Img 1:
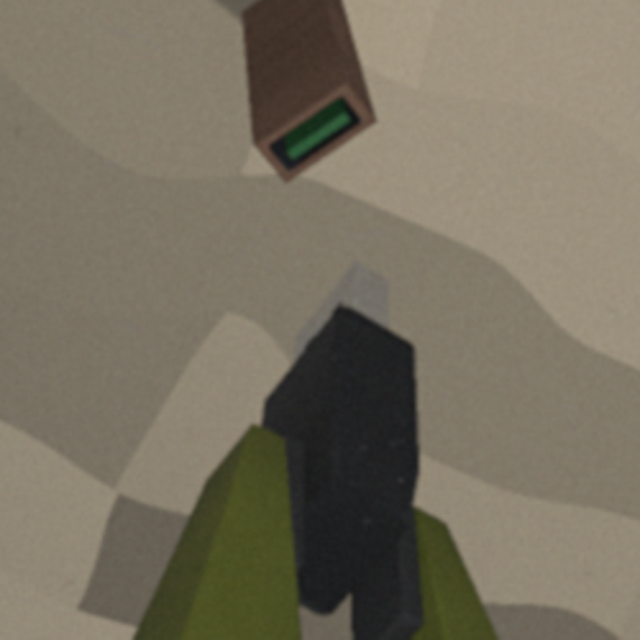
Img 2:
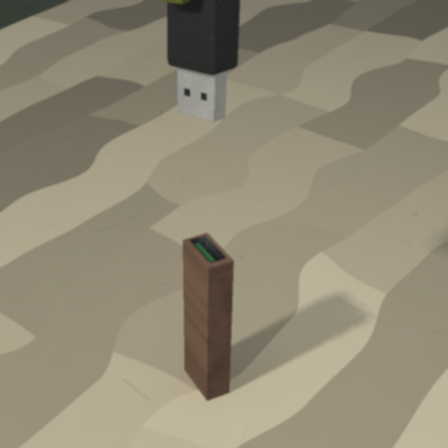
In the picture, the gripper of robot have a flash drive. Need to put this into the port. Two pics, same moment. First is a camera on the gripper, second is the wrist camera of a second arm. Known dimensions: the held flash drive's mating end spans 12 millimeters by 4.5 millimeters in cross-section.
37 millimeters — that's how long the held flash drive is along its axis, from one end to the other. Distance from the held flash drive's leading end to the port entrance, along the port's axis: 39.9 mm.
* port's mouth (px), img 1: (315, 133)
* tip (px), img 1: (341, 308)
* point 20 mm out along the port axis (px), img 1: (328, 204)
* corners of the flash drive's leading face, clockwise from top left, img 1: (355, 259), (390, 279), (328, 356), (294, 336)
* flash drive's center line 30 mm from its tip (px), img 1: (332, 495)
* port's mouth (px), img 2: (207, 248)
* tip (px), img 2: (201, 115)
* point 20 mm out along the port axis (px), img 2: (208, 186)
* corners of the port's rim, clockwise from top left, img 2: (189, 240), (205, 235), (227, 258), (210, 263)
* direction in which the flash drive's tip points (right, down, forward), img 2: [0.04, 0.86, 0.51]
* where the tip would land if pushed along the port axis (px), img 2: (200, 247)
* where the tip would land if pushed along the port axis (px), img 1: (313, 146)
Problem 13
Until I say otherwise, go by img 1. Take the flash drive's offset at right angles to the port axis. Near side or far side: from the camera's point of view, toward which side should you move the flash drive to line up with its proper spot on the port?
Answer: Near side
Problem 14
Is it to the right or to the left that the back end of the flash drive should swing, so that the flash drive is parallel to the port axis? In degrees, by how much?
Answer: right, 7°
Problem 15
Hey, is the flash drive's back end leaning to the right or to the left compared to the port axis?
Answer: left
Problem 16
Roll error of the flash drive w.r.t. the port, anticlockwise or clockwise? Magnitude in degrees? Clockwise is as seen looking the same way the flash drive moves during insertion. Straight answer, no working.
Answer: anticlockwise, 21°
